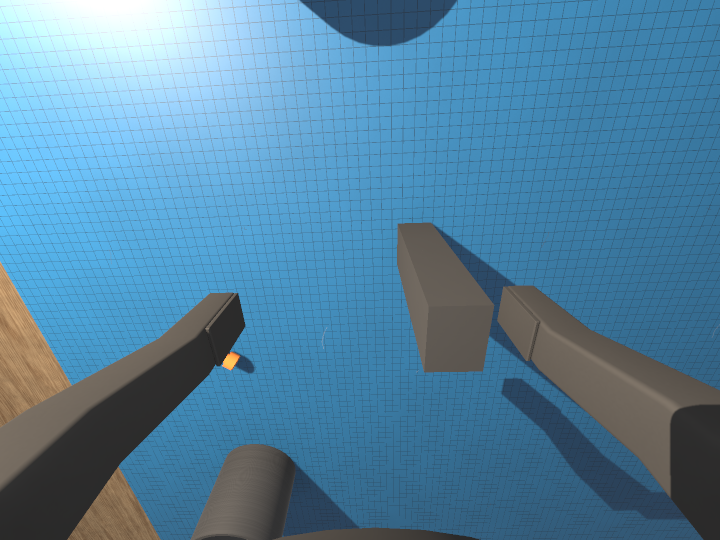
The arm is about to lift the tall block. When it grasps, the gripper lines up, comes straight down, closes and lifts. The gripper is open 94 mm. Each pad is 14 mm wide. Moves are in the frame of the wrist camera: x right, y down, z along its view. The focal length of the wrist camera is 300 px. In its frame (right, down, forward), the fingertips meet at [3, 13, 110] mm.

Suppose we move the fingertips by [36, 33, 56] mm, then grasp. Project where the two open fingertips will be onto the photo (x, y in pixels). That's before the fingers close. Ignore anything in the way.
[345, 355] and [517, 352]

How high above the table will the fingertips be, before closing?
102 mm

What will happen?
The fingers miss it, and close on air.
